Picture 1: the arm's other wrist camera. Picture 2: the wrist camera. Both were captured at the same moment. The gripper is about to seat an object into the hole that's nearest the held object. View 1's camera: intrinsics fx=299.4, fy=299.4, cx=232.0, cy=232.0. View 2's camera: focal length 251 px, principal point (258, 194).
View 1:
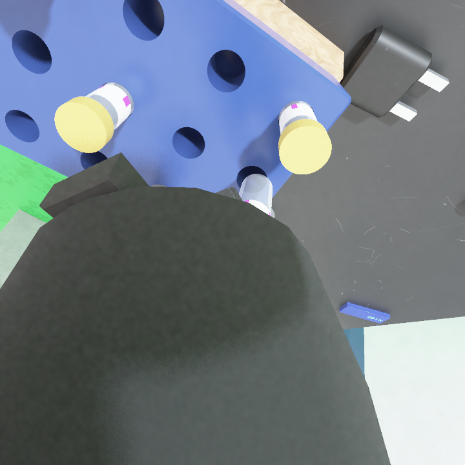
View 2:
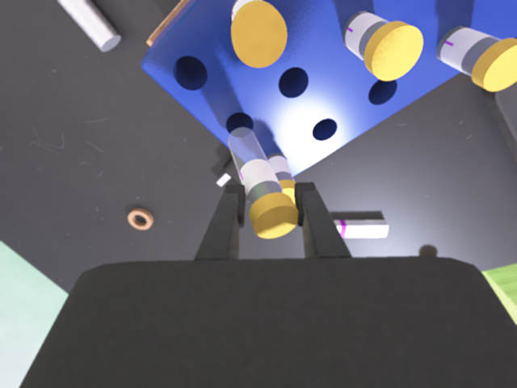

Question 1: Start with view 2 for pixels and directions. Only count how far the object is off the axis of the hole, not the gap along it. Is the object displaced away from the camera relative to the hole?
Yes
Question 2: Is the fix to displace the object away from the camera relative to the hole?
No
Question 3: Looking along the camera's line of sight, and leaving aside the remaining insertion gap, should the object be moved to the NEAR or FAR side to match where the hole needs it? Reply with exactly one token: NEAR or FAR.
NEAR
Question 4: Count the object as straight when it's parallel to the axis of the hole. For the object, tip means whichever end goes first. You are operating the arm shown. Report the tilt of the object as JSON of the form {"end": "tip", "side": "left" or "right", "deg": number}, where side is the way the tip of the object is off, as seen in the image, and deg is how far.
{"end": "tip", "side": "left", "deg": 9}
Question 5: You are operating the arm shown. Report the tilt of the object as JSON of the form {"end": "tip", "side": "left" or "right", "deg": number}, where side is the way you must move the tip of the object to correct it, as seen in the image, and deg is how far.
{"end": "tip", "side": "right", "deg": 9}
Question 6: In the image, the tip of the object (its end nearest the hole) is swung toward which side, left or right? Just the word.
left
